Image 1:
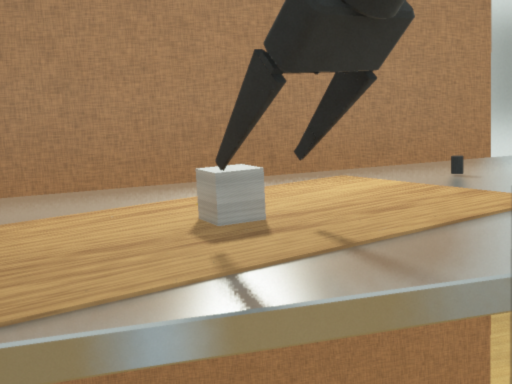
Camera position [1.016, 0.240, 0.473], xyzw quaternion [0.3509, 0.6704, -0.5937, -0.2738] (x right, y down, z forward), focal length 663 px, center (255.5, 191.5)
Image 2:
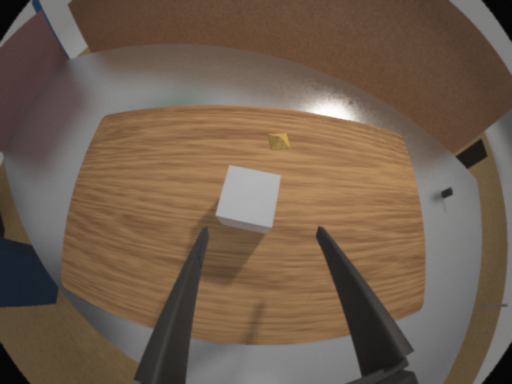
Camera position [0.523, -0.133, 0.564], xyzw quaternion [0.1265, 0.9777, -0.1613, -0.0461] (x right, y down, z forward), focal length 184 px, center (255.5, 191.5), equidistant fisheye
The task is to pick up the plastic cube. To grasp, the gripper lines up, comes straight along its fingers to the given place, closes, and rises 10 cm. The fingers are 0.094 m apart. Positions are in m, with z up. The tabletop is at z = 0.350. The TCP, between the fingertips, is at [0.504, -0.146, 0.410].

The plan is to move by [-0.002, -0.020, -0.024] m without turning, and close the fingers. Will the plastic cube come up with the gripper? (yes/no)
yes

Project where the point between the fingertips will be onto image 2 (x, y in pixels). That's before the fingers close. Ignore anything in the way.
[258, 215]

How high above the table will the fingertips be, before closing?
0.036 m

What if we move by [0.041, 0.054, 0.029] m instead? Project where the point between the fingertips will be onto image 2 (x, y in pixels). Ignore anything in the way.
[230, 317]

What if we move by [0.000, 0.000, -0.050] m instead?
[259, 237]
